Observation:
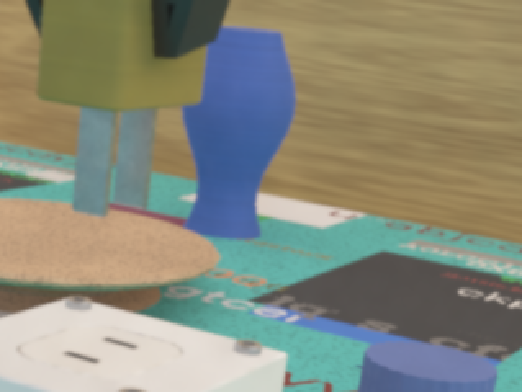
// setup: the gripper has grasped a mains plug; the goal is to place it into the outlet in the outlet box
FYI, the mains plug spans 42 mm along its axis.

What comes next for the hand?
Move the mains plug 0.9 mm right and 0.6 mm to the near side. Then push it straight in.
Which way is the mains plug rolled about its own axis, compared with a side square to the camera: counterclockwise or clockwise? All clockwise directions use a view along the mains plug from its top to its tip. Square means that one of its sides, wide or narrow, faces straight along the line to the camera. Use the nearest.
Clockwise
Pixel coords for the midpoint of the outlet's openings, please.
(101, 350)
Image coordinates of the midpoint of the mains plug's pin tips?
(110, 210)
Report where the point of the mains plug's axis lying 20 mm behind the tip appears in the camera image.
(121, 91)
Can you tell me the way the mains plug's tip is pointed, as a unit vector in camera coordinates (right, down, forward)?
[-0.09, 0.94, 0.32]
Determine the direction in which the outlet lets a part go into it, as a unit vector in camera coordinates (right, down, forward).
[-0.09, 0.94, 0.32]
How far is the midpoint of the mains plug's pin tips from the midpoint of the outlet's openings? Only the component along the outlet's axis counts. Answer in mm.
24.8 mm
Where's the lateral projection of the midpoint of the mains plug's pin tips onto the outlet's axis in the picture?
(115, 211)
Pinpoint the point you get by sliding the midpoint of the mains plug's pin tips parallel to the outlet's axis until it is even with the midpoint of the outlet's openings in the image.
(96, 348)
